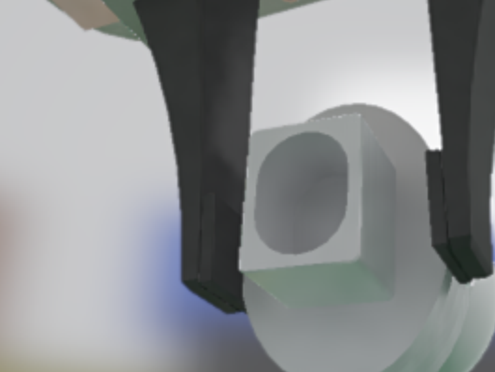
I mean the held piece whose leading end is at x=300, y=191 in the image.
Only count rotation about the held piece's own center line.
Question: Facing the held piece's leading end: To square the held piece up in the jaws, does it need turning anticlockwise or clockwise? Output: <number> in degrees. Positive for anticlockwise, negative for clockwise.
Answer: 3

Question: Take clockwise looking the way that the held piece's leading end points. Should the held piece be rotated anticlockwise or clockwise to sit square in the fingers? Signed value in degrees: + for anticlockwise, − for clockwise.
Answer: -3

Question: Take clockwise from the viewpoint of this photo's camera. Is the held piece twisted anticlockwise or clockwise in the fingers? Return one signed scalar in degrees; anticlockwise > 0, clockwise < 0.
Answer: -3

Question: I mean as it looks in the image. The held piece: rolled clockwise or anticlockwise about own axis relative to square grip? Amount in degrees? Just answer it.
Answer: Clockwise, 3°
